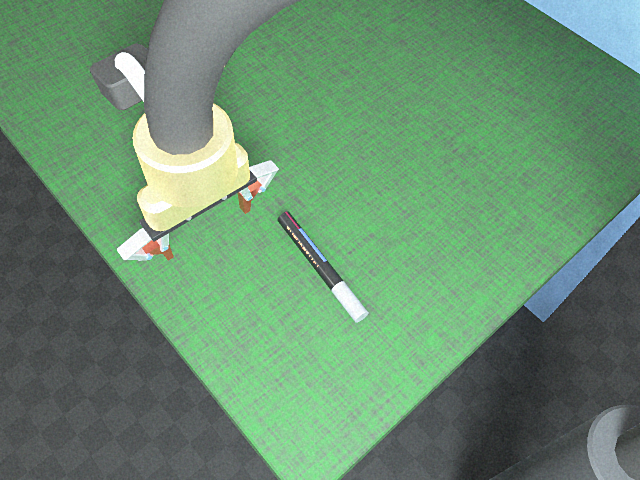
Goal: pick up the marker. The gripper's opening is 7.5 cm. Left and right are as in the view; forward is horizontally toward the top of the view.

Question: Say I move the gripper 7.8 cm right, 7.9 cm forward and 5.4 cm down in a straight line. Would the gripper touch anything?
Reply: No
